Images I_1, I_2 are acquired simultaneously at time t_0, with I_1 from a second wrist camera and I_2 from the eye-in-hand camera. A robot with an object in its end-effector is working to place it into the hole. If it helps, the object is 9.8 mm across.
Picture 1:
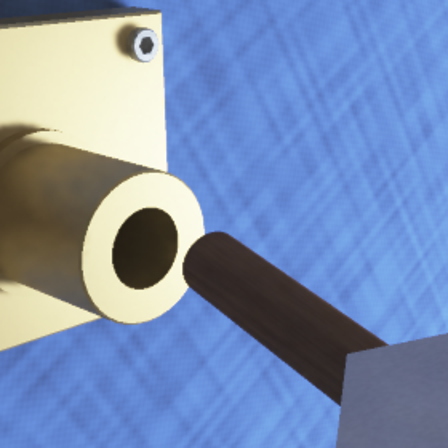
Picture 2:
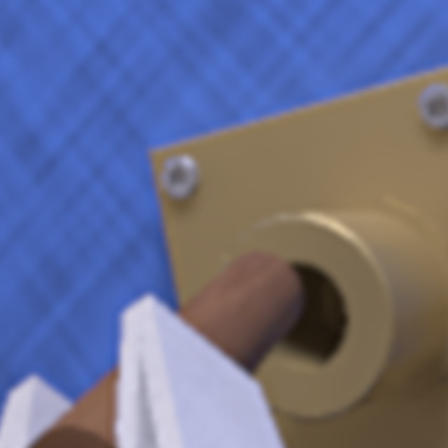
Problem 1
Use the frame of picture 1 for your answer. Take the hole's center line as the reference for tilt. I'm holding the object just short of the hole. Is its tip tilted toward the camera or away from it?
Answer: Away from the camera.
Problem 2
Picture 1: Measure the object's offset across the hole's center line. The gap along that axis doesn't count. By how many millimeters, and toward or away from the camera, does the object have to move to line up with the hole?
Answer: 3.0 mm toward the camera.
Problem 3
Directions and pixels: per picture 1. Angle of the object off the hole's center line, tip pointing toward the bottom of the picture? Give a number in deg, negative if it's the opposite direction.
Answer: -12
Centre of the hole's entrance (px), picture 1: (146, 248)
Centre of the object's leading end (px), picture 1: (211, 262)
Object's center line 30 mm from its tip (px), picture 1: (331, 351)
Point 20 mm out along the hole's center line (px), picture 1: (237, 279)
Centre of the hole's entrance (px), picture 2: (299, 315)
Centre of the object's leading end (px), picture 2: (261, 293)
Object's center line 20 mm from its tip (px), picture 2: (217, 340)
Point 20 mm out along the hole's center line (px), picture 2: (233, 329)
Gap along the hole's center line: 11.0 mm
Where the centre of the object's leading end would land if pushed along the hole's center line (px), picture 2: (296, 287)
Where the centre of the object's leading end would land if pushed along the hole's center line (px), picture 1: (162, 246)
